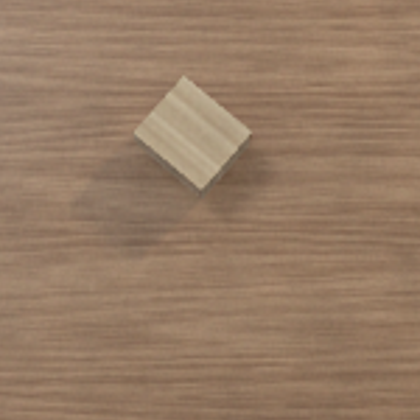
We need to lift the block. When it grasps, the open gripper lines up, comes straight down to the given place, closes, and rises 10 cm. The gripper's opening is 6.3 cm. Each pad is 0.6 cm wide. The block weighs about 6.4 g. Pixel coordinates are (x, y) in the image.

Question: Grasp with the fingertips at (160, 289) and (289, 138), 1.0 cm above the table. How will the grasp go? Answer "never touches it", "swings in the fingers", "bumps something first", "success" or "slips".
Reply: never touches it
